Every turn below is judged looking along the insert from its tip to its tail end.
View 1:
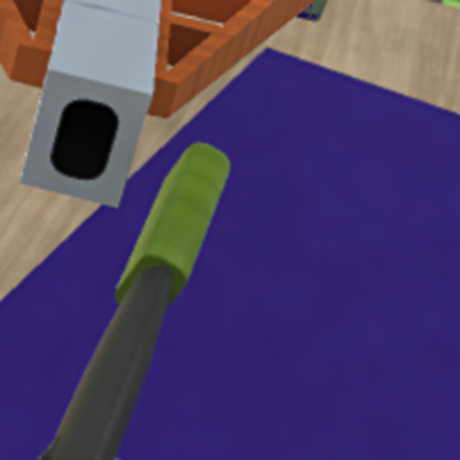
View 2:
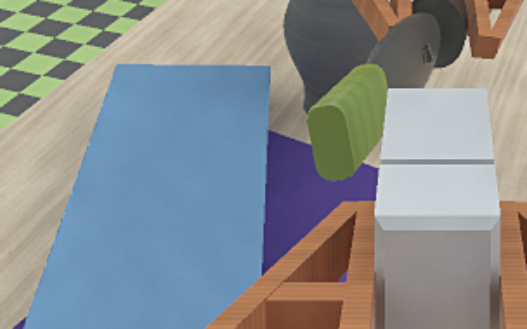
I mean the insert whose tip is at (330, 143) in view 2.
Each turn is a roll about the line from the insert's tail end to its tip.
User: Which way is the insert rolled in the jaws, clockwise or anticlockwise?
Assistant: Anticlockwise

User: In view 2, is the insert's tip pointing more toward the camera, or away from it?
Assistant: Toward
